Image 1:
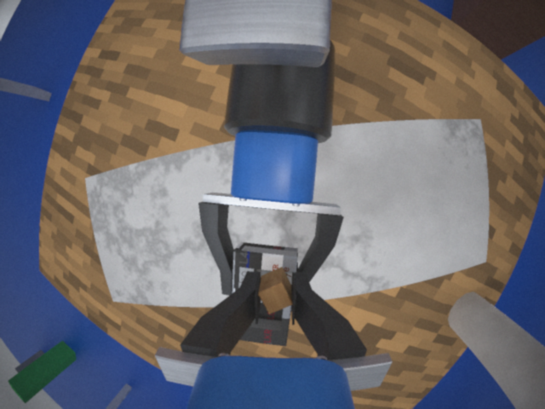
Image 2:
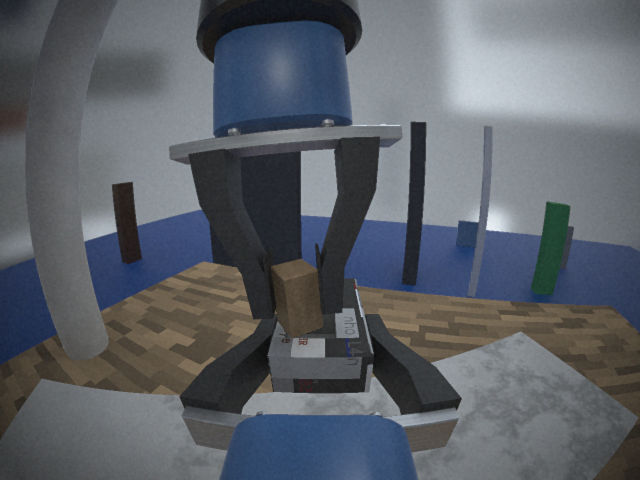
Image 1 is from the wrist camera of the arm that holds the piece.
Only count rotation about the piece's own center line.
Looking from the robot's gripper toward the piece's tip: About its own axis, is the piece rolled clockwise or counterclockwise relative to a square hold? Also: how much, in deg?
Counterclockwise, 27 degrees
